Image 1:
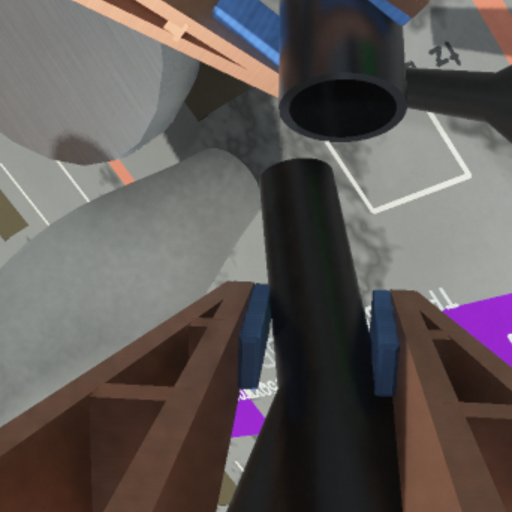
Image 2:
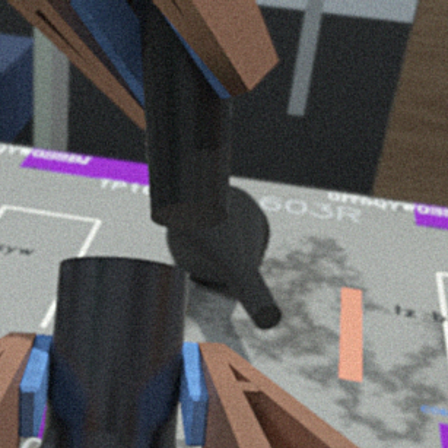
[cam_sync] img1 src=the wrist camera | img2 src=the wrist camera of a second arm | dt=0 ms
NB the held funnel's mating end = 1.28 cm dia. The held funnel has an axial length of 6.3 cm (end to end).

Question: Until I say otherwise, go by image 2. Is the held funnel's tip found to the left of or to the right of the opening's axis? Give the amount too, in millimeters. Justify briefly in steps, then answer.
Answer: Tip at [189, 216], opening at [124, 269]
Gap along the axis ≈ 7.2 mm
Pushed straight in, it lands at [185, 271]
Its miss has a component of 61.4 px to the right
Scale that way ≈ 7.66 px/mm
Offset = 61.4 / 7.66 = 8.0 mm
Answer: 8.0 mm right

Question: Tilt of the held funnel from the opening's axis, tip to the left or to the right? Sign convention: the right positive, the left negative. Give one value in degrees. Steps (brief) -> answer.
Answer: Tip at [189, 216]
20 mm back along its center line: [186, 75]
If it were straight, that would be at [201, 68]
The difference has a component of 13.4 px to the left
At about 7.51 px/mm, that's 13.4 / 7.51 = 1.8 mm
Its rear end leans asin(1.8 / 20) = 5° that way, so its tip points to the right
Answer: 5

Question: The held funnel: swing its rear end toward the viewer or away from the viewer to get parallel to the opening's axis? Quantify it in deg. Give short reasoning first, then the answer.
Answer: Tip at [189, 216]
20 mm back along its center line: [186, 75]
If it were straight, that would be at [201, 68]
The difference has a component of 6.4 px away from the viewer
At about 3.09 px/mm, that's 6.4 / 3.09 = 2.1 mm
Its rear end leans asin(2.1 / 20) = 6° that way, so its tip points toward the viewer
Answer: 6° toward

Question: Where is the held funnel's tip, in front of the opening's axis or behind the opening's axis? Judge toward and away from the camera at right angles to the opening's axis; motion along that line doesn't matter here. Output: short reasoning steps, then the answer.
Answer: Image 2: tip at [189, 216], opening at [124, 269]
Image 1: tip at [296, 177], opening at [342, 109]
Let g be the gap along the axis, d the offset away from image 2's camera, and s the offset to the right in image 2
s ≈ 8.0 mm
In image 2 it looks 7.6 mm out along the axis: 0.98 g - 0.19 d + 0.01 s = 7.6
In image 1 it looks -6.6 mm across the axis (right is positive): 0.82 d - 0.58 s = -6.6
Solving: g = 7.2 mm, d = -2.4 mm
Answer: In front
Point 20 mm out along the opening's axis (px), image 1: [346, 246]
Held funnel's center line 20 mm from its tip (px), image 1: [317, 313]
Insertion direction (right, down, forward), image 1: [-0.01, -0.94, 0.35]
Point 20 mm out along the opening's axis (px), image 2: [136, 123]
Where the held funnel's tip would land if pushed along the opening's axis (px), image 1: [295, 131]
